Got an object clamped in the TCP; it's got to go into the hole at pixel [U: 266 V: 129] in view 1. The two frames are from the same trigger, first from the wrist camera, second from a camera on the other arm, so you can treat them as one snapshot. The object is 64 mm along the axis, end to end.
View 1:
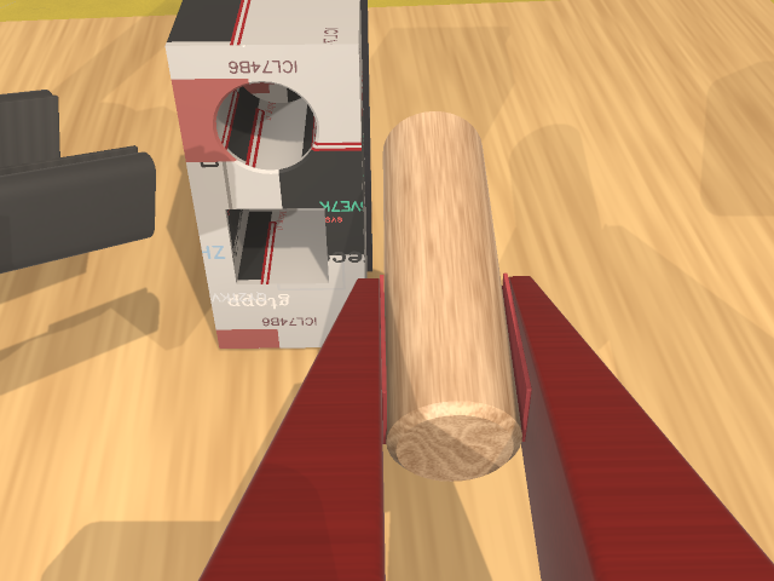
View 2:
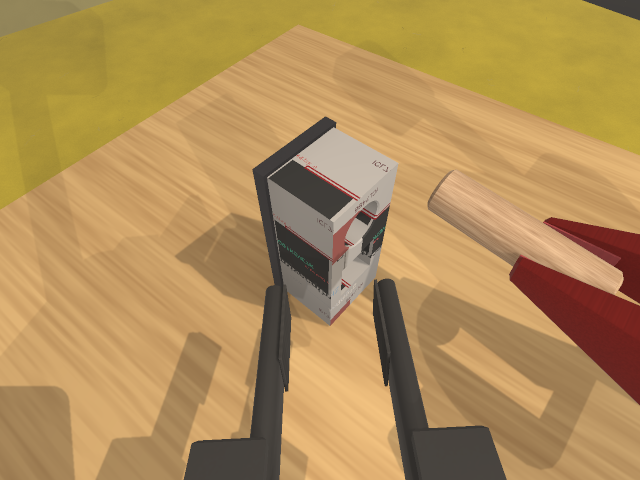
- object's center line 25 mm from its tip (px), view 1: [439, 244]
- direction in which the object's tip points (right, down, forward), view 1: [-0.01, -0.72, 0.69]
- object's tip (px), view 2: [439, 188]
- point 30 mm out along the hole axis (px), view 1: [250, 223]
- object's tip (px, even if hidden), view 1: [432, 148]
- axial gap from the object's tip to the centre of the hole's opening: 12.2 mm
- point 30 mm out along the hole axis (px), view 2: [434, 272]

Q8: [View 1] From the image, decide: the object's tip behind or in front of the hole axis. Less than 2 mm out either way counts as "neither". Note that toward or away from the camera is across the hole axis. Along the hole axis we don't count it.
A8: in front

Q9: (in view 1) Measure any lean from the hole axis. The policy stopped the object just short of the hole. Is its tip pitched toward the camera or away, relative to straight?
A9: Its tip is pitched toward the camera.

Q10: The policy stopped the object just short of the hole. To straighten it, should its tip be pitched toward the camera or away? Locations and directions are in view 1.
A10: Its tip should be pitched away from the camera.
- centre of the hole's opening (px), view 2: [362, 225]

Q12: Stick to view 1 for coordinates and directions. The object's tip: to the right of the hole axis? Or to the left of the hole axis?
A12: right

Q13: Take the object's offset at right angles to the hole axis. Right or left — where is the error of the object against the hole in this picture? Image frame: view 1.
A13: Right
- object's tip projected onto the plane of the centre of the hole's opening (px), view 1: [428, 113]
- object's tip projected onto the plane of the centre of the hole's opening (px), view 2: [412, 172]
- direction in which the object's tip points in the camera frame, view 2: [-0.75, -0.58, 0.32]
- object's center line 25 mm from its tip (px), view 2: [499, 226]

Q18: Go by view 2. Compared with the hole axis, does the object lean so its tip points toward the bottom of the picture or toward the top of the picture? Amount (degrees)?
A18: up, 3 deg

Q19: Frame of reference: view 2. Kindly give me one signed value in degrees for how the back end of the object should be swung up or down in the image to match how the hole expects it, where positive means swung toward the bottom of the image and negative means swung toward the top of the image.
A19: -3°

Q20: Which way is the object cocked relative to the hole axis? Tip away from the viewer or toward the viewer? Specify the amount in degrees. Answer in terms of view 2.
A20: toward, 4 deg

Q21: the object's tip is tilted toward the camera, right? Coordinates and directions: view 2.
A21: yes
